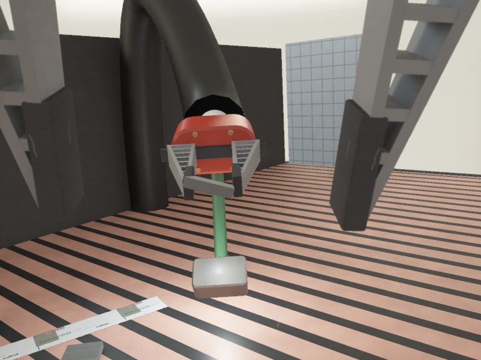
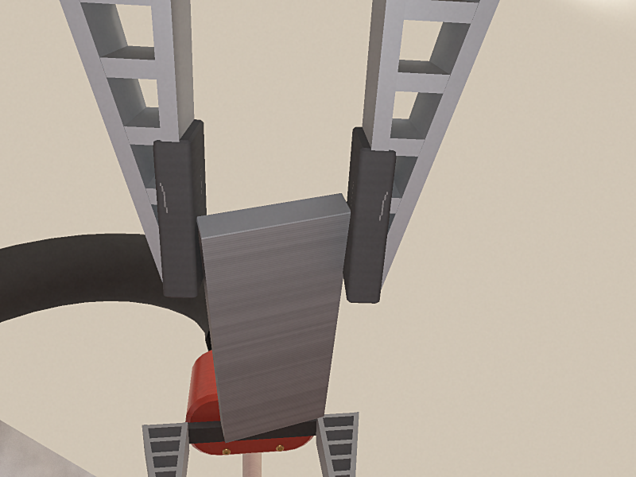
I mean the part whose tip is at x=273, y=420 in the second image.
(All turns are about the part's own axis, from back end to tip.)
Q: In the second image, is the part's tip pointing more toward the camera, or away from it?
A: Away
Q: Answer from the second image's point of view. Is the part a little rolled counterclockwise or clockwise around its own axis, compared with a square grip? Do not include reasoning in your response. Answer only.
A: Counterclockwise
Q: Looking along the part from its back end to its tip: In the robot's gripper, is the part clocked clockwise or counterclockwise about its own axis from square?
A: Counterclockwise
